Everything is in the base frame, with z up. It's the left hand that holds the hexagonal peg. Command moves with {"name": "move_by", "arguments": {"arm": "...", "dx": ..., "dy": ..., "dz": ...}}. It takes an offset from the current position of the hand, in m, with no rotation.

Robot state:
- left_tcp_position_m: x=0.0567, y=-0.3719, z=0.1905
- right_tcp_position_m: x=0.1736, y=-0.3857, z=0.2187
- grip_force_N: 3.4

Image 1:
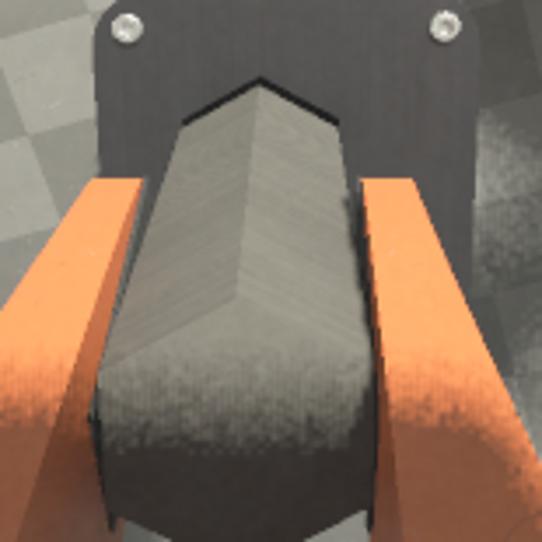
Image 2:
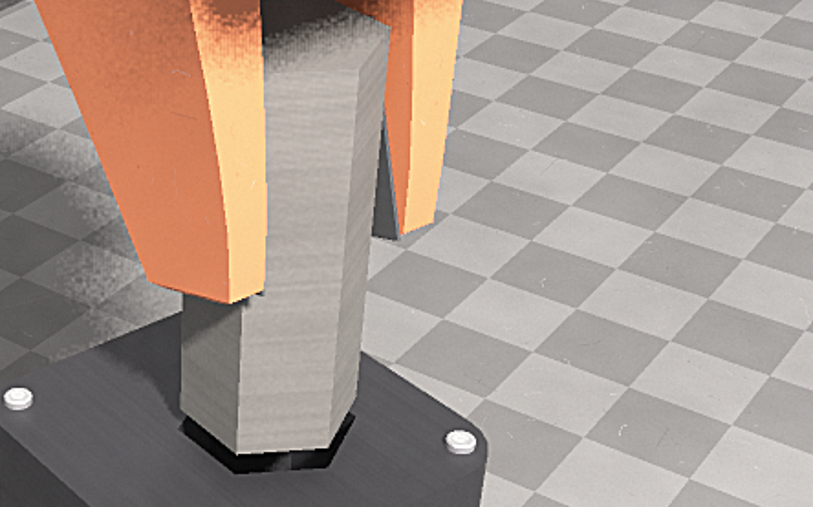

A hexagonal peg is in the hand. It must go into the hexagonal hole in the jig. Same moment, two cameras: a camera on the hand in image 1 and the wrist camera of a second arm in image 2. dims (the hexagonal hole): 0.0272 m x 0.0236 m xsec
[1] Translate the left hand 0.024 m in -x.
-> {"name": "move_by", "arguments": {"arm": "left", "dx": -0.0240, "dy": 0.0000, "dz": 0.0000}}
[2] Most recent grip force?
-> 3.4 N
